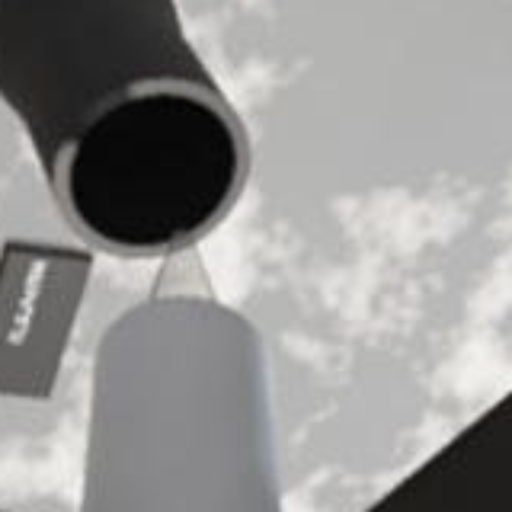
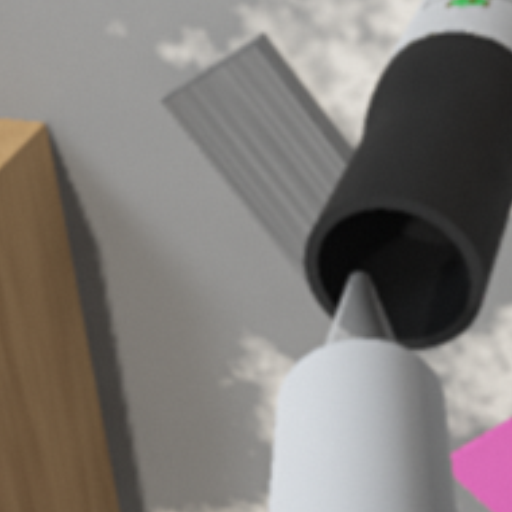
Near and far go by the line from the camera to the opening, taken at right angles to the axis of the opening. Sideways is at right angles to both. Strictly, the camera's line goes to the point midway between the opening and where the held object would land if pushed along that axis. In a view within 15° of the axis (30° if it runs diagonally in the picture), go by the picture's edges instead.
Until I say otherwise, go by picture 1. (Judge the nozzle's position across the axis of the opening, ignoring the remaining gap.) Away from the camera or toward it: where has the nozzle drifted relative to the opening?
Away from it

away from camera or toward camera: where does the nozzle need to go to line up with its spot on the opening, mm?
toward camera, 4.3 mm

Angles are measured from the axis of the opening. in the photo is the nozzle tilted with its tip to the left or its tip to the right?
right
